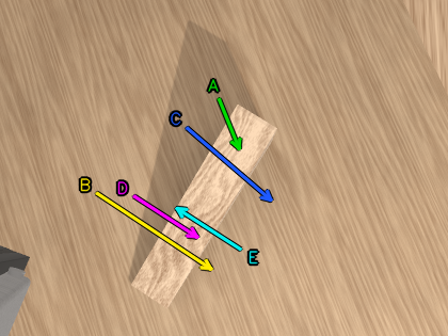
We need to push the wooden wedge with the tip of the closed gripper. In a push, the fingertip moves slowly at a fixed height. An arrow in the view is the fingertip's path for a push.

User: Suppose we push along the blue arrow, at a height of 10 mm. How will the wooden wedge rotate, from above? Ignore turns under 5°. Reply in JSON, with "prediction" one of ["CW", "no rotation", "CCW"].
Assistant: {"prediction": "CW"}
